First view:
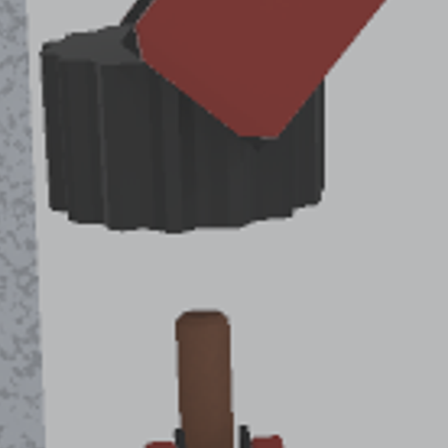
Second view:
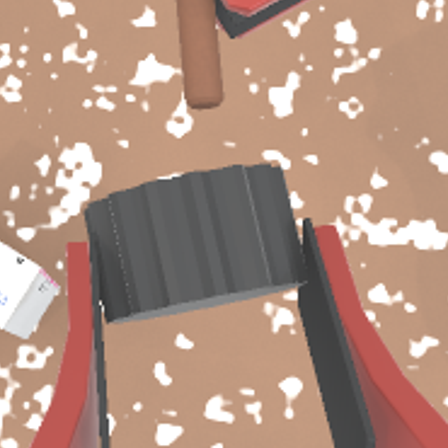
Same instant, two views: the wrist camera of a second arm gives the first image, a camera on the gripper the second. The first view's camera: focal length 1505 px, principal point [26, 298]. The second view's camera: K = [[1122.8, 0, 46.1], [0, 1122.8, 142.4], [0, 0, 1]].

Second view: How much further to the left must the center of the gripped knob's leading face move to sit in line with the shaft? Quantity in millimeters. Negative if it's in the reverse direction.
-4
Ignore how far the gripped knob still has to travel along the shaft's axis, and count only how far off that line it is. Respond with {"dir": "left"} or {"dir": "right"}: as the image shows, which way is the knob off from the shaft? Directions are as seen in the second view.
{"dir": "left"}
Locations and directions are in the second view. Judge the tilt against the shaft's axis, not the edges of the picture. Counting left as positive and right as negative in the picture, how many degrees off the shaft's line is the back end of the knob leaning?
-7°
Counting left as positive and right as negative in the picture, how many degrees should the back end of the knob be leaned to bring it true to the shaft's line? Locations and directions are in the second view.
7°
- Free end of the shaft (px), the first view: [202, 313]
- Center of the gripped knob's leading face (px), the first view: [185, 195]
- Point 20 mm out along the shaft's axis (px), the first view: [194, 123]
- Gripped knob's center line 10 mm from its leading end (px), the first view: [182, 102]
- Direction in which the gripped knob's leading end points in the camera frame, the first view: [0.07, 0.95, 0.31]
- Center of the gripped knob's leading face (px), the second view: [182, 190]
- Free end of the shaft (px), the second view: [204, 106]
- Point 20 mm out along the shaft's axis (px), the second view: [217, 241]
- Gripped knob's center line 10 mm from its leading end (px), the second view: [197, 258]
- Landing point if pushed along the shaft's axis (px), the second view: [175, 109]
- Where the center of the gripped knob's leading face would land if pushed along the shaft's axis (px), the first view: [190, 306]
